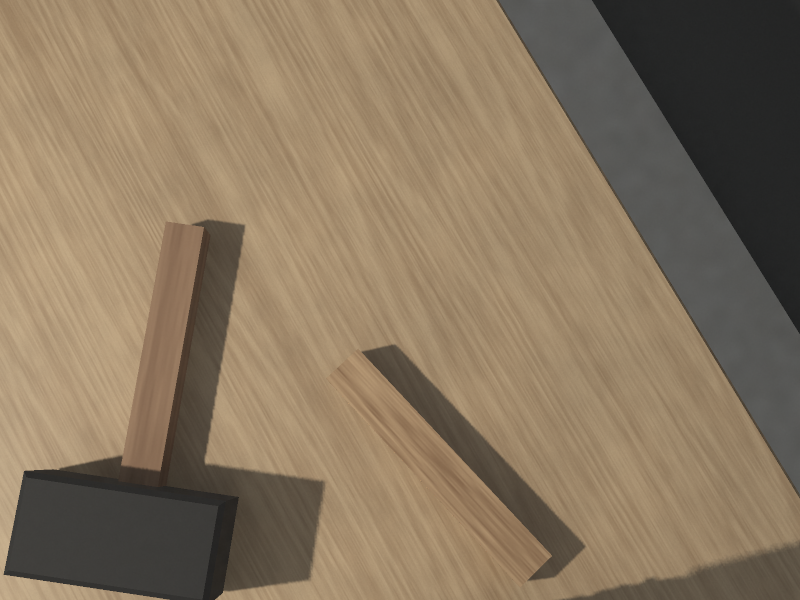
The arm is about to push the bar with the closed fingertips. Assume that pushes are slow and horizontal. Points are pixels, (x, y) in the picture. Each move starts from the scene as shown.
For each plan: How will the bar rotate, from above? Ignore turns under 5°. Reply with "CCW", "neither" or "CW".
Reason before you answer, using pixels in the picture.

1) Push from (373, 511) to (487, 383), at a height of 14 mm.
Center of mass: (436, 465)
Looking along the push, its line passes 10 mm left of the center of mass.
Pushing on the left turns it clockwise.
Answer: CW

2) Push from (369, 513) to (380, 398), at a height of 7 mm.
Center of mass: (436, 465)
Looking along the push, its line passes 35 mm left of the center of mass.
Pushing on the left turns it clockwise.
Answer: CW

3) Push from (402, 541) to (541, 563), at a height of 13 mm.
Center of mass: (436, 465)
Looking along the push, its line passes 44 mm right of the center of mass.
Pushing on the right turns it counterclockwise.
Answer: CCW

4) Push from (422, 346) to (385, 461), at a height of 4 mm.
Center of mass: (436, 465)
Looking along the push, its line passes 28 mm right of the center of mass.
Pushing on the right turns it counterclockwise.
Answer: CCW

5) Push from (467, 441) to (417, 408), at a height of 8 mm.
Center of mass: (436, 465)
Looking along the push, its line passes 21 mm right of the center of mass.
The fingertip meets that side 77° from head-on, so it slides along it, and the force ends up near the center of mass.
Answer: neither

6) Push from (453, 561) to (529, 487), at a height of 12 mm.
Center of mass: (436, 465)
Looking along the push, its line passes 44 mm right of the center of mass.
Pushing on the right turns it counterclockwise.
Answer: CCW
